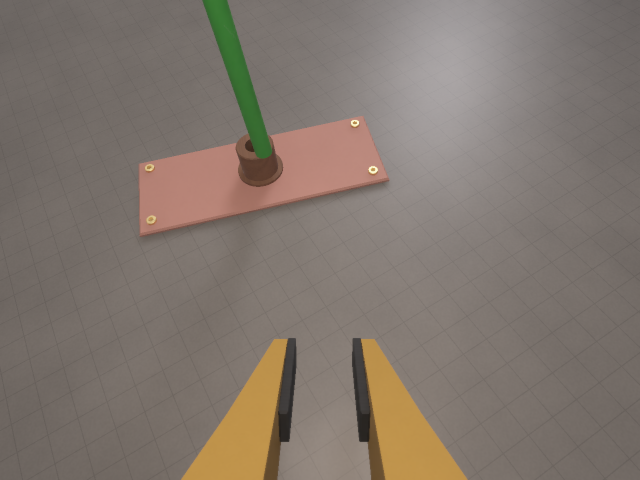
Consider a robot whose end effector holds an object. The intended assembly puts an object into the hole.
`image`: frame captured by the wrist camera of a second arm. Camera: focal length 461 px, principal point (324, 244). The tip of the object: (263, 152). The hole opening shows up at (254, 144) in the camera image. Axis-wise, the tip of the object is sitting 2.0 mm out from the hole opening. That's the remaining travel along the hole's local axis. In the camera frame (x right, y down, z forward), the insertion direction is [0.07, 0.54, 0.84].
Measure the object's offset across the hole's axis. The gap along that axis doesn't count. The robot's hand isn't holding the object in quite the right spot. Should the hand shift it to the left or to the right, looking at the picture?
It should shift it to the left.

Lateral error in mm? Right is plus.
3.0 mm

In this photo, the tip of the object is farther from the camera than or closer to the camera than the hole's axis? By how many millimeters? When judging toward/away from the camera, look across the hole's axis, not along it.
Closer, 7.1 mm

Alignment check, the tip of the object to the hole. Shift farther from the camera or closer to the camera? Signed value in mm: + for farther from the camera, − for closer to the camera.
7.1

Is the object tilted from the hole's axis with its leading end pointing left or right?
Right

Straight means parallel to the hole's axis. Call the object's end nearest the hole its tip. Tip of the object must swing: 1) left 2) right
1
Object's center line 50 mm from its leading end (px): (226, 37)
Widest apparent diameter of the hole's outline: 19 px
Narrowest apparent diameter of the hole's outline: 14 px
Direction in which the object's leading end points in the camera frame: [0.11, 0.53, 0.84]
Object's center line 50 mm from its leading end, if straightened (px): (234, 35)
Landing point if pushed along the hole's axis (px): (264, 155)
